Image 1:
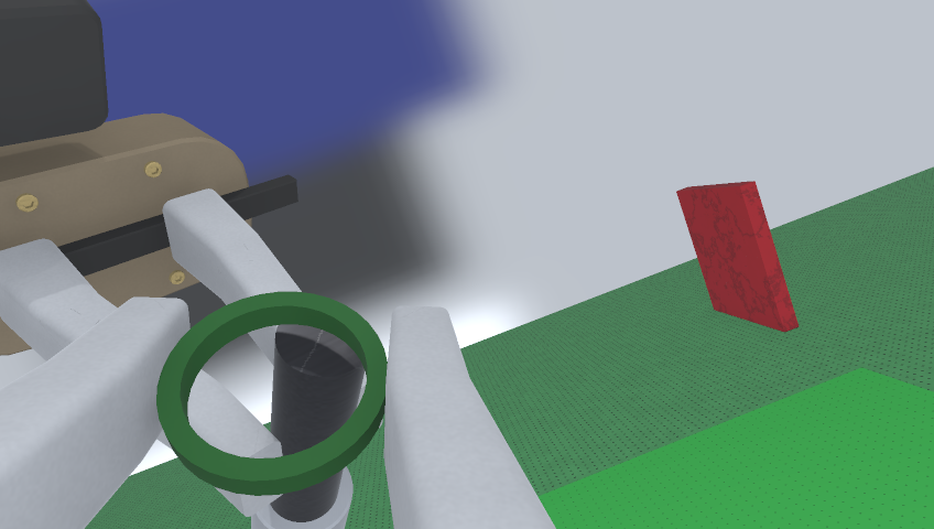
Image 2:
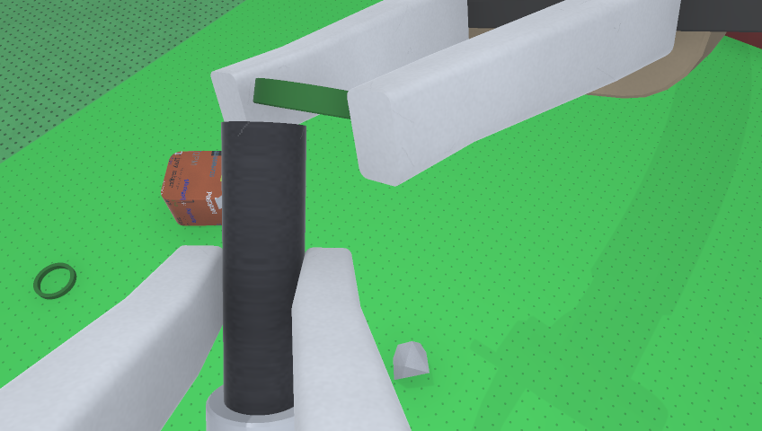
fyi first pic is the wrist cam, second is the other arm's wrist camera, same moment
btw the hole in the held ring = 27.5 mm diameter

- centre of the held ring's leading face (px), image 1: (280, 392)
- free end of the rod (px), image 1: (323, 338)
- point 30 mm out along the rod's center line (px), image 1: (341, 208)
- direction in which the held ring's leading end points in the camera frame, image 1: [-0.09, 0.69, 0.72]
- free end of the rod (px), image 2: (264, 124)
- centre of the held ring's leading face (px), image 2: (333, 116)
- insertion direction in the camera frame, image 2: [-0.03, 0.99, 0.13]
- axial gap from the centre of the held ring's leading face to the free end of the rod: 0.26 cm
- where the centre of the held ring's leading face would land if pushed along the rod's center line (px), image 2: (333, 128)
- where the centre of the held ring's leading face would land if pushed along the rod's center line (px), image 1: (279, 401)
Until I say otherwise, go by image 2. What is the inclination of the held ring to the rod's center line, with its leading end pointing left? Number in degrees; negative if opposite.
+7
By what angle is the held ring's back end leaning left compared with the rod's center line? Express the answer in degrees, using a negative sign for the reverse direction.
-7
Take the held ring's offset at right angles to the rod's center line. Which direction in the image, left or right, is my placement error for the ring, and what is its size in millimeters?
Right, 14.1 mm
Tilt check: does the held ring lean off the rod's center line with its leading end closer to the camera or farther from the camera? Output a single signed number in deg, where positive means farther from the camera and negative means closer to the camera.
+5
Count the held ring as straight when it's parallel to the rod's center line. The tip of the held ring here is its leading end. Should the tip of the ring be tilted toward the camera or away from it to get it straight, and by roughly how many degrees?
Toward the camera, 5°
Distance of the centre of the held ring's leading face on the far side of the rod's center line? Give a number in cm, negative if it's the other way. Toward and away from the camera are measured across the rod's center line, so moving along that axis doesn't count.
+0.50
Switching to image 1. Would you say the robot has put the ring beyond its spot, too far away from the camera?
No
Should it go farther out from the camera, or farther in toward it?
Farther out from the camera, 13.7 mm.
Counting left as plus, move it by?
-6.2 mm
